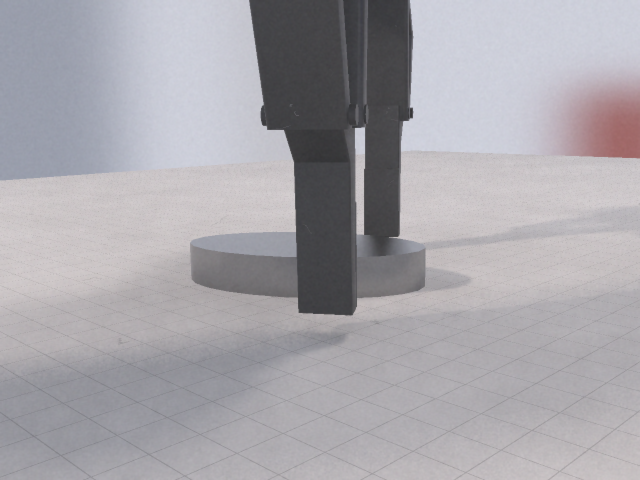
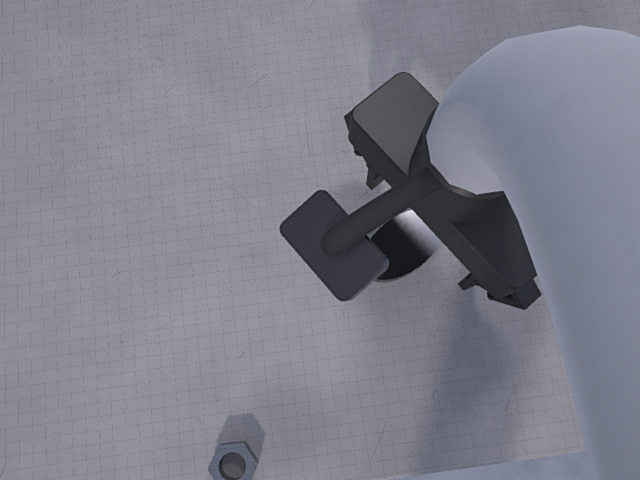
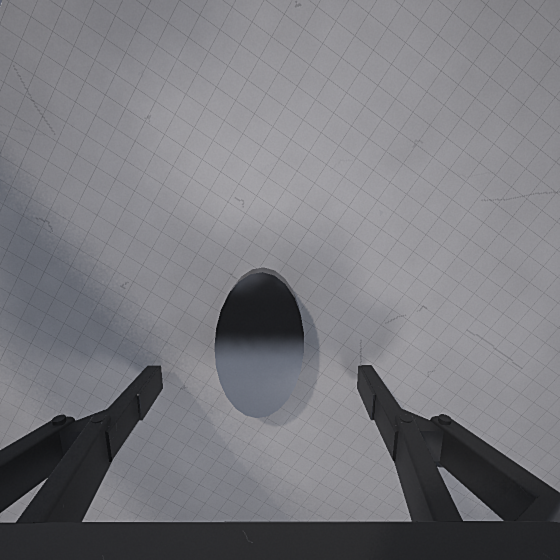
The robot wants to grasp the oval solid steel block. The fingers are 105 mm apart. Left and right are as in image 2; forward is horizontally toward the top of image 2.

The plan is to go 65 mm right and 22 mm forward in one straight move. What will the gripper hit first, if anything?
Nothing
